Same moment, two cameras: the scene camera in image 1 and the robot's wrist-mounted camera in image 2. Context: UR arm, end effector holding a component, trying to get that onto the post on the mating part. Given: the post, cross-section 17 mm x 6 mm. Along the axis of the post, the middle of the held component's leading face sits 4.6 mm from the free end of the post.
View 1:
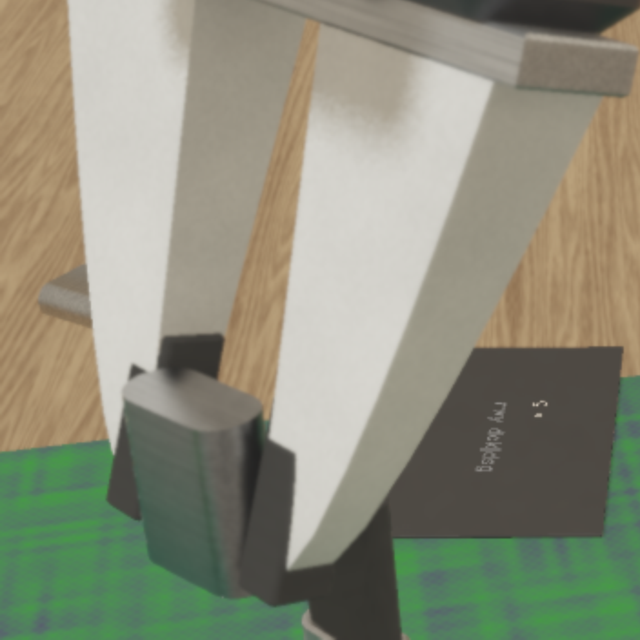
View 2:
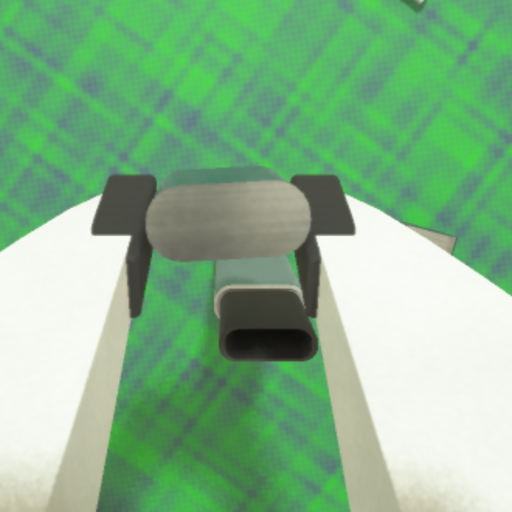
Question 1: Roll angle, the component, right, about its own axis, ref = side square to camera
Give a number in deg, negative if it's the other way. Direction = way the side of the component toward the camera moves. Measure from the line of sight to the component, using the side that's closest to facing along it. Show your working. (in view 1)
Across its leading end, its midline runs from (184, 581) to (246, 546)
Square to the camera, that would run from (176, 571) to (254, 556)
So it's rolled about 34° right
Answer: 34
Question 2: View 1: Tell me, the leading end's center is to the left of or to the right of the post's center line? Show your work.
Leading end at (215, 563), post at (340, 487)
Gap along the axis ≈ 4.6 mm
Pushed straight on, it lands at (220, 593)
Its miss has a component of 132.6 px left
Scale that way ≈ 7.74 px/mm
Offset = 132.6 / 7.74 = 17.1 mm
Answer: Left
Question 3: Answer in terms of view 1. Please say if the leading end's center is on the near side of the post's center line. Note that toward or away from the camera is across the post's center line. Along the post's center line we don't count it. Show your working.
View 1: leading end at (215, 563), post at (340, 487)
View 2: leading end at (221, 197), post at (268, 344)
Let g be the gap along the axis, d the offset away from view 1's camera, and s the offset to the right in view 1
s ≈ -17.1 mm
In view 1 it looks -7.5 mm out along the axis: 0.85 g + 0.53 d + 0.02 s = -7.5
In view 2 it looks -2.6 mm across the axis (right is positive): 0.71 d - 0.71 s = -2.6
Solving: g = 4.5 mm, d = -20.8 mm
Answer: Yes
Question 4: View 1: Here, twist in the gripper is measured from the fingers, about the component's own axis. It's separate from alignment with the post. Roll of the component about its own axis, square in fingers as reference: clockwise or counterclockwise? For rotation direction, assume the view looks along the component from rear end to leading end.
Counterclockwise
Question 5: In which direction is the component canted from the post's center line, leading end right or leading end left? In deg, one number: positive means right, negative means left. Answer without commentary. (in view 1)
0
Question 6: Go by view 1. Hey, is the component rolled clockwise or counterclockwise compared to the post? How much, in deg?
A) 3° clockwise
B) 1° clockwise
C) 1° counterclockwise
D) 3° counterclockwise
D
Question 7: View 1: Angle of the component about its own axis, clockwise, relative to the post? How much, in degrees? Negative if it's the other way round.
-3
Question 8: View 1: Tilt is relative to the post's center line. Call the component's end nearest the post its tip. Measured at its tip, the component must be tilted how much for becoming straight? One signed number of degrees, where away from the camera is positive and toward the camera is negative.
+2°
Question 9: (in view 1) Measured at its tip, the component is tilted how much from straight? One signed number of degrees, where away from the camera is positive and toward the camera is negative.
-2°
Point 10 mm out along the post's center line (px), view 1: (334, 425)
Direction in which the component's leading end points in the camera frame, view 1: [0.02, 0.92, 0.38]
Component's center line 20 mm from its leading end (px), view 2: (227, 216)
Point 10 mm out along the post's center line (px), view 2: (272, 365)
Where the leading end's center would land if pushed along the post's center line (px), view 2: (221, 194)
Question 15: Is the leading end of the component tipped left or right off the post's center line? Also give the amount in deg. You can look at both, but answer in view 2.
Left, 2°
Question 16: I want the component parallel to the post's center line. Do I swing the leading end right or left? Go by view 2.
Right
